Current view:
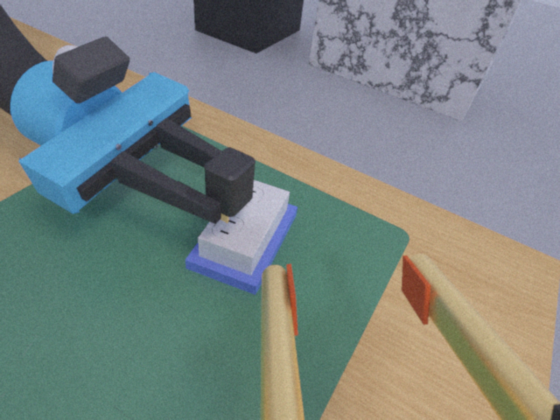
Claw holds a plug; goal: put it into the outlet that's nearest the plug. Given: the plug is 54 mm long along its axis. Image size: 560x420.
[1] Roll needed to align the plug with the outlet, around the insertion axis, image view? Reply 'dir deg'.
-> ccw 9
